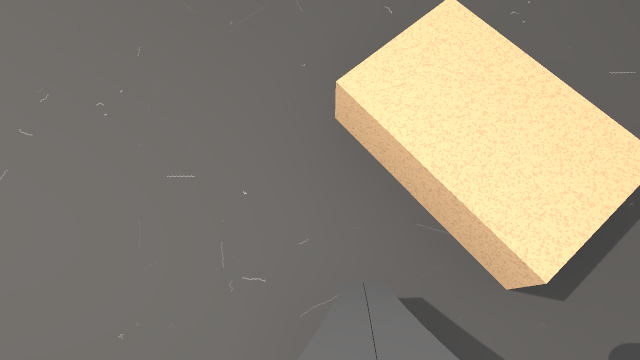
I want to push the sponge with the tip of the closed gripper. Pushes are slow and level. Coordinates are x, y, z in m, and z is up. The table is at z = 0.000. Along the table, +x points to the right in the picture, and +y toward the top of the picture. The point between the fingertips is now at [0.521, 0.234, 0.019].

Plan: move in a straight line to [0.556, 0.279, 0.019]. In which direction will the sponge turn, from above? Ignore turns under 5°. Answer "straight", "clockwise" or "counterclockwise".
straight
